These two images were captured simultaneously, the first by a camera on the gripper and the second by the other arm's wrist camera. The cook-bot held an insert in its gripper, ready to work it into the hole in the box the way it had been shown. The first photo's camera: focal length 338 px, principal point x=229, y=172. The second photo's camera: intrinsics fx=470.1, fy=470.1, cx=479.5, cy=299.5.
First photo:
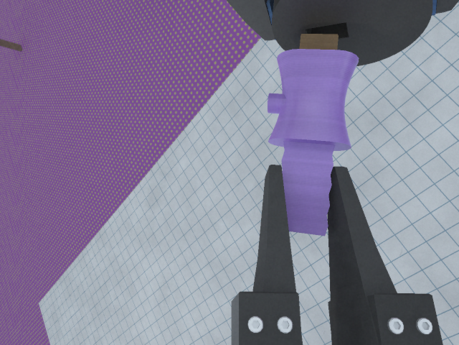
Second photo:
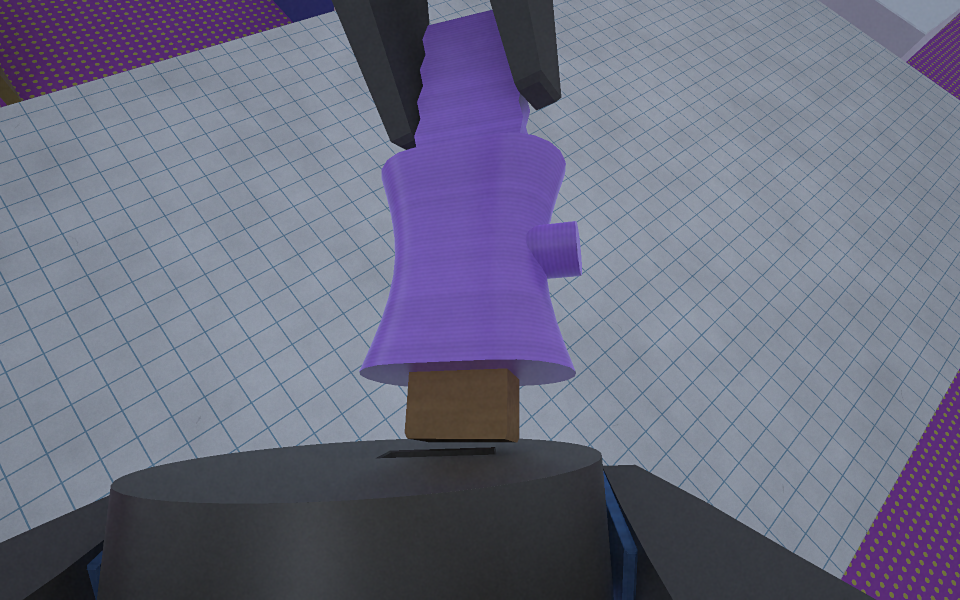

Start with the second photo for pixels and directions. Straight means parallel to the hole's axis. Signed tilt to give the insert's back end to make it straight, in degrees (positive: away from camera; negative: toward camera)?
-8°

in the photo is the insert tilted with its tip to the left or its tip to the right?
left

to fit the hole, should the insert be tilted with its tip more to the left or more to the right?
right

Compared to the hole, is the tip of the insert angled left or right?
Left.

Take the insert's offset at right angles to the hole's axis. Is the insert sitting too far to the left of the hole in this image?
No
